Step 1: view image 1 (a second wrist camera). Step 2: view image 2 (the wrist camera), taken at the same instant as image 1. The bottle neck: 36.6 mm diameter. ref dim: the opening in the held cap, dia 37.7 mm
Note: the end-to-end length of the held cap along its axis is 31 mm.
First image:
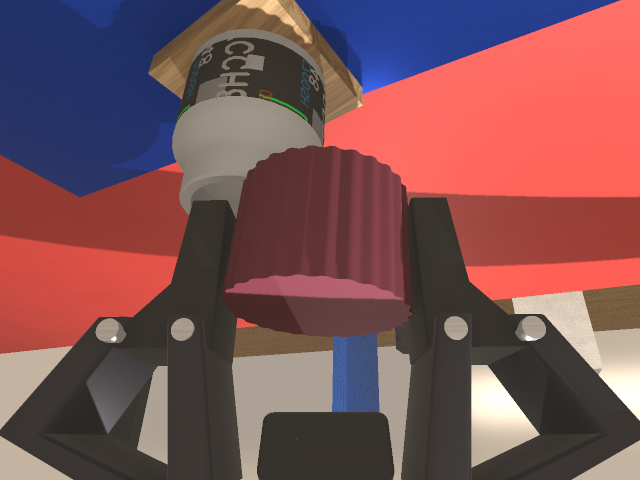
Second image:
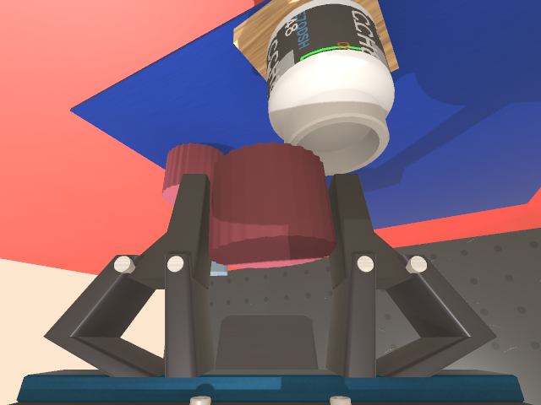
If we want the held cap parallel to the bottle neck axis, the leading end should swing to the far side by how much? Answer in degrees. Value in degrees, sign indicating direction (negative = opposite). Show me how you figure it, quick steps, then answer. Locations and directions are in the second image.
Leading end at [267, 176]
30 mm back along its center line: [272, 251]
If it were straight, that would be at [269, 251]
The difference has a component of 0.6 px to the far side
At about 0.86 px/mm, that's 0.6 / 0.86 = 0.7 mm
Its back end leans asin(0.7 / 30) = 1° that way, so its leading end points to the near side
=> 1
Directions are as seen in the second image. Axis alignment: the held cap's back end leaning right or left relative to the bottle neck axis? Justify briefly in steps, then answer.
Leading end at [267, 176]
30 mm back along its center line: [272, 251]
If it were straight, that would be at [269, 251]
The difference has a component of 2.7 px right
At about 2.87 px/mm, that's 2.7 / 2.87 = 0.9 mm
Its back end leans asin(0.9 / 30) = 2° that way, so its leading end points left
=> Right
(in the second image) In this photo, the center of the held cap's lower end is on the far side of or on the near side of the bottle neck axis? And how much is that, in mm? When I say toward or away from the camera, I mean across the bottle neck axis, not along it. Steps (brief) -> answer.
The second image: leading end at [267, 176], bottle neck at [335, 150]
The first image: leading end at [324, 200], bottle neck at [242, 210]
Let g be the gap along the axis, d the offset away from the second image's camera, and s the offset to the right in the second image
s ≈ -26.2 mm
In the second image it looks 4.6 mm out along the axis: 0.83 g + 0.56 d + 0.08 s = 4.6
In the first image it looks -5.9 mm out along the axis: 0.86 g - 0.46 d + 0.2 s = -5.9
Solving: g = 3.1 mm, d = 7.3 mm
=> Far side, 7.3 mm
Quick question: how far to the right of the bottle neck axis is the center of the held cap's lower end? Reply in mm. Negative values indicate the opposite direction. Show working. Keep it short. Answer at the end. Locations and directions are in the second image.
Leading end at [267, 176], bottle neck at [335, 150]
Gap along the axis ≈ 3.2 mm
Pushed straight on, it lands at [267, 169]
Its miss has a component of 69.8 px left
Scale that way ≈ 2.67 px/mm
Offset = 69.8 / 2.67 = 26.1 mm
=> -26.1
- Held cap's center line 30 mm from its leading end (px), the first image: [316, 307]
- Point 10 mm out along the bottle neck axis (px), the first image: [238, 240]
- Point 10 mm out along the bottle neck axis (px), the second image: [339, 174]
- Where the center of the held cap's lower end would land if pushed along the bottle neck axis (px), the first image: [324, 190]
